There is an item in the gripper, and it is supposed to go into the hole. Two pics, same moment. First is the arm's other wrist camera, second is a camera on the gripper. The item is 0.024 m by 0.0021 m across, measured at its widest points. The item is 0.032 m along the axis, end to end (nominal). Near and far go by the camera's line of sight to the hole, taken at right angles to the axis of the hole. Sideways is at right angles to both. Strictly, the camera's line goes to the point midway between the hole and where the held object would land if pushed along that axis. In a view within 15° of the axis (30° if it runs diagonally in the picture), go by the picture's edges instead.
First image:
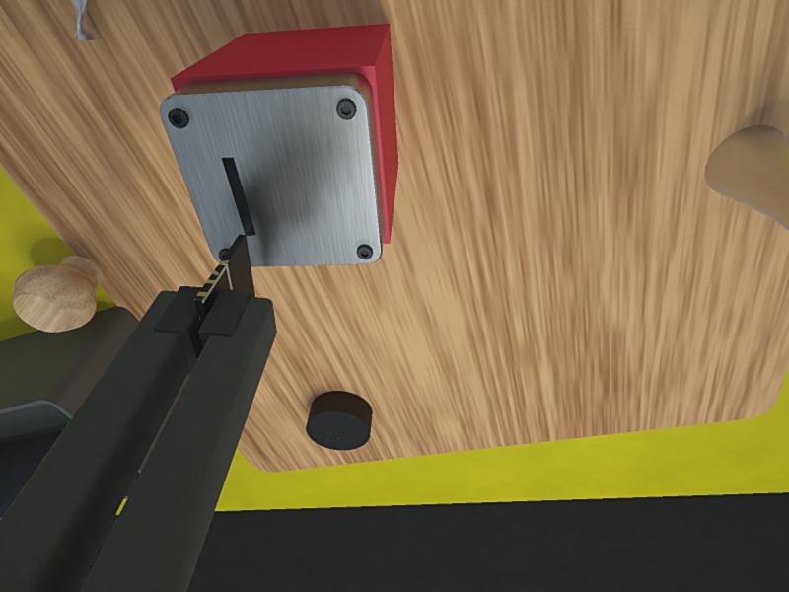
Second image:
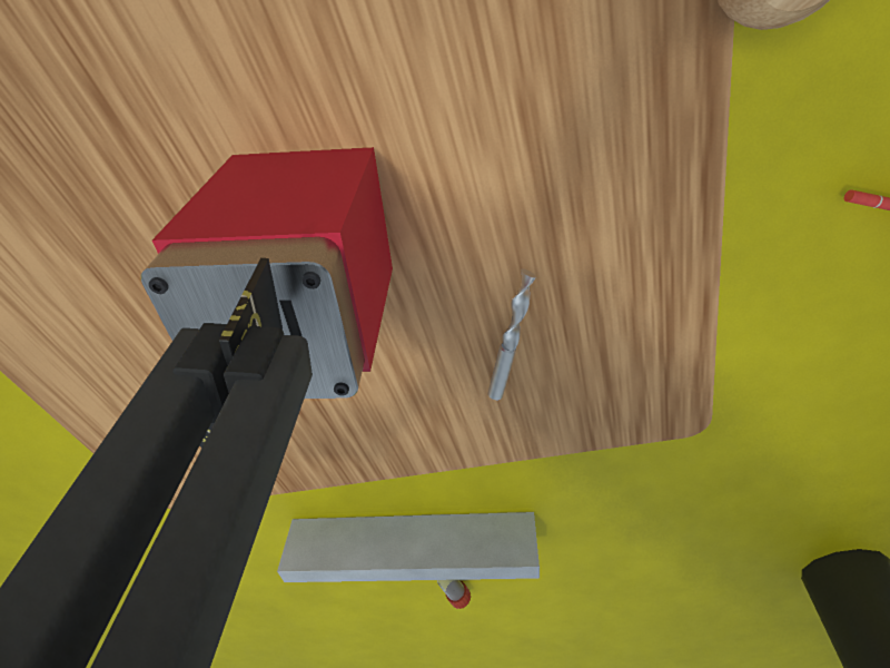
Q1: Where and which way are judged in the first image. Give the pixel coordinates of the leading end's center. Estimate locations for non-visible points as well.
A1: (248, 267)
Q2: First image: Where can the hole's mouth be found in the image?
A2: (239, 198)
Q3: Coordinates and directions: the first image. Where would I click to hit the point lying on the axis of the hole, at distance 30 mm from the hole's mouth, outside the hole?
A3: (201, 254)
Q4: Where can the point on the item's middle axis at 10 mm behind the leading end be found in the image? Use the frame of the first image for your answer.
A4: (237, 286)
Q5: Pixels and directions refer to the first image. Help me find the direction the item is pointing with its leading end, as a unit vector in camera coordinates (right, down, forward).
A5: [0.07, -0.60, 0.80]
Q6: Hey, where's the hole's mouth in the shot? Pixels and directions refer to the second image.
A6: (295, 333)
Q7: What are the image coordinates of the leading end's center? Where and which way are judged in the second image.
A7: (272, 294)
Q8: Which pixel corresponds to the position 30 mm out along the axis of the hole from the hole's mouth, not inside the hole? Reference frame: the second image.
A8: (266, 405)
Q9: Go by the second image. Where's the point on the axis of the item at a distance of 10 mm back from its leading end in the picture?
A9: (262, 317)
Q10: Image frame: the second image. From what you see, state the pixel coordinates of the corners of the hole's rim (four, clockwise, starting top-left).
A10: (279, 300), (290, 299), (311, 363), (300, 363)
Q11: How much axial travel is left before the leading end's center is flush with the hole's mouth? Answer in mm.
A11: 7 mm
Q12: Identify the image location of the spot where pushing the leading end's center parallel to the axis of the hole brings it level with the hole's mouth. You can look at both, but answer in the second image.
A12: (280, 279)
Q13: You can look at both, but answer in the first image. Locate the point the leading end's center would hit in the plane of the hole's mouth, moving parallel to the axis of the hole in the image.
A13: (254, 254)
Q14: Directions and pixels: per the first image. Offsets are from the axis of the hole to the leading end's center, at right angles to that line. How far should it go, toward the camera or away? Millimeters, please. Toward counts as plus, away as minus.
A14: +16 mm
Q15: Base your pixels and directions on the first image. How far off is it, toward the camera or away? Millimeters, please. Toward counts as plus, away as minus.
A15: -16 mm
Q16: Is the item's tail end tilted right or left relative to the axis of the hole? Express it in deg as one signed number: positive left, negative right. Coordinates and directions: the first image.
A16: 2.1
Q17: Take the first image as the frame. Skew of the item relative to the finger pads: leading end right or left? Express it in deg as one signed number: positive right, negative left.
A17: 1.8
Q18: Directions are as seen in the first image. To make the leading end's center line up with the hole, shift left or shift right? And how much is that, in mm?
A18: left, 12 mm
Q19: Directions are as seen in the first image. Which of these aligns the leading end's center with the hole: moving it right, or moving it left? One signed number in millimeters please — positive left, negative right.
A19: 12
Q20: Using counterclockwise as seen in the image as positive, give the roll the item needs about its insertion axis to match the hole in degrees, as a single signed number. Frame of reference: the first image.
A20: 7.0
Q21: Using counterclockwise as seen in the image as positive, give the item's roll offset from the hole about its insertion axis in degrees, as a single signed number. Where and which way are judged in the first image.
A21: -7.0
